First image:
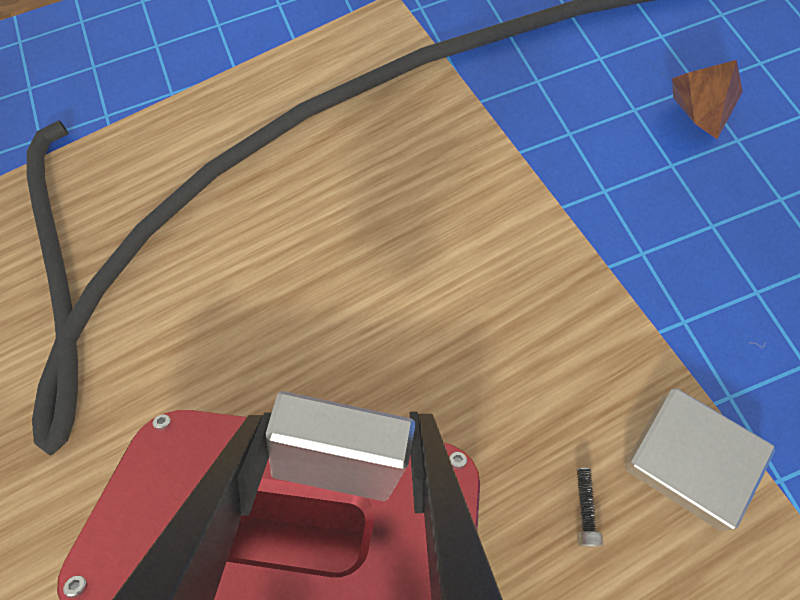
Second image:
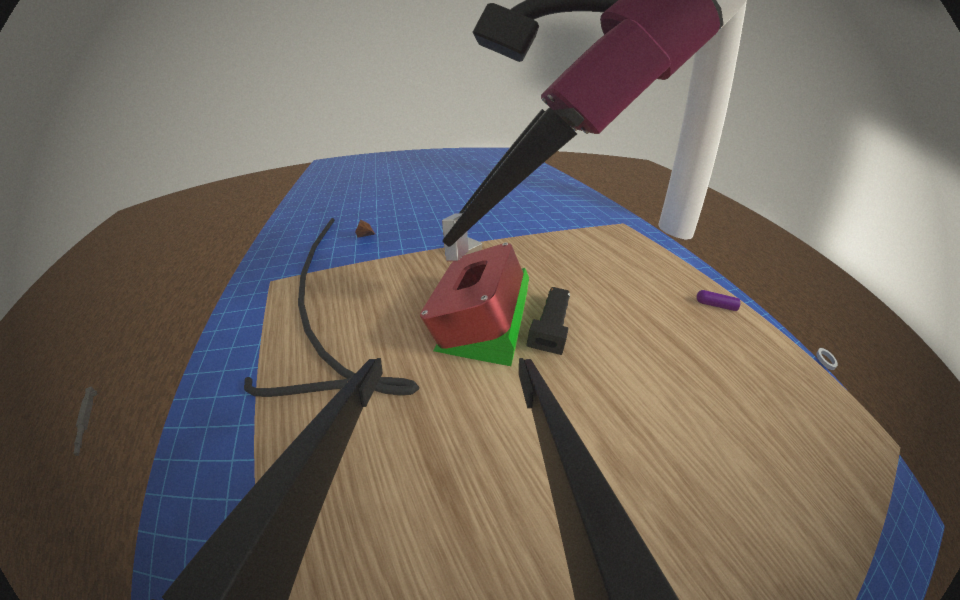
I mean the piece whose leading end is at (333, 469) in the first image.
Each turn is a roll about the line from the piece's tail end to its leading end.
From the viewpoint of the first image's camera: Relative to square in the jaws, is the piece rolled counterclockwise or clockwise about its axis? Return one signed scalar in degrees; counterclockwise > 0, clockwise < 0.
-11
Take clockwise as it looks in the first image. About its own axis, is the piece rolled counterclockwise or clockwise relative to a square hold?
Clockwise
